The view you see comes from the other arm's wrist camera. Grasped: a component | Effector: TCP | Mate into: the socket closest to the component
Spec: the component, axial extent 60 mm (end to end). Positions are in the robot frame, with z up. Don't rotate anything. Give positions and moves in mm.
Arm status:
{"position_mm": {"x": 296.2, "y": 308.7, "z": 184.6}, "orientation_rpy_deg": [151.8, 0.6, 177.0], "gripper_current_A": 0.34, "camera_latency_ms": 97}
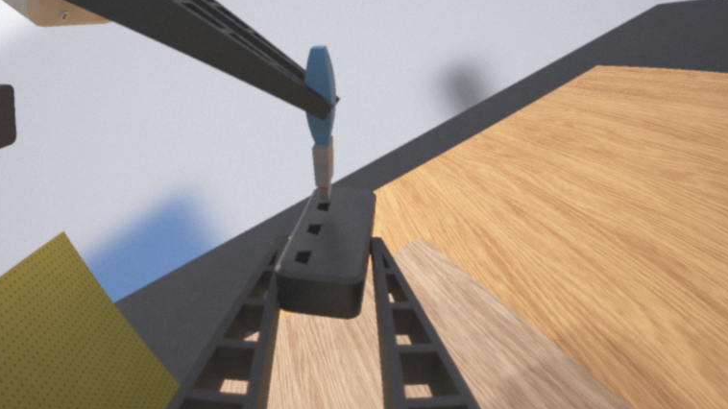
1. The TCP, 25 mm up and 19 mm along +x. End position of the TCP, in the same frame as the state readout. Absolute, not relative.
{"x": 315.2, "y": 308.7, "z": 209.6}
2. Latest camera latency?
97 ms
